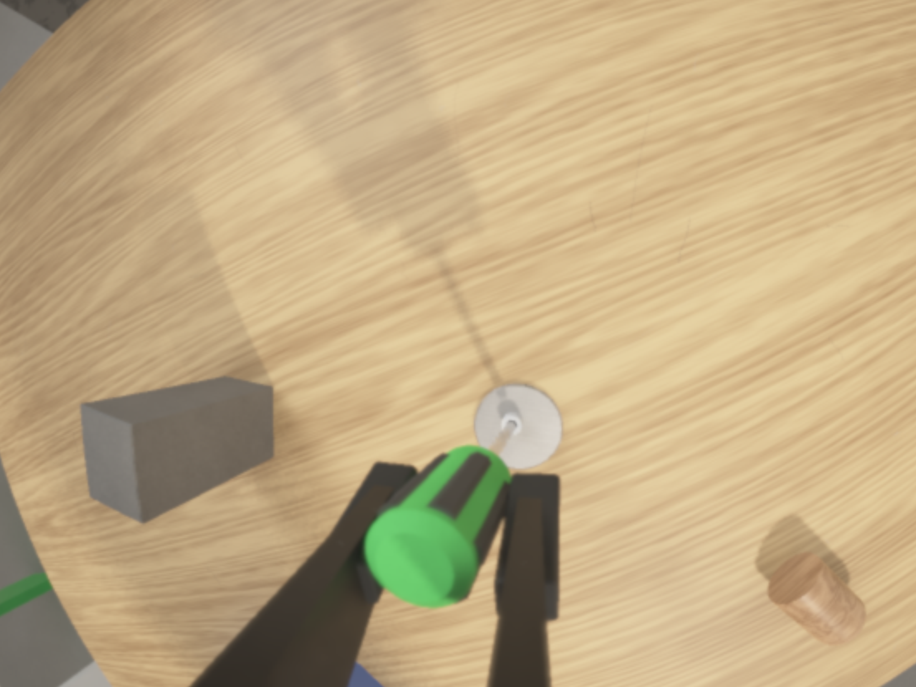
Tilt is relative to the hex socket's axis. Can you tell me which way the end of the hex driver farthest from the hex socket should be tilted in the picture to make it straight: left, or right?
Right
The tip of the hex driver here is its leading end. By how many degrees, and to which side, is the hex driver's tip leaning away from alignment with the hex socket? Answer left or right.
3.1 degrees, right
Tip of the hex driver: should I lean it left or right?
Left.
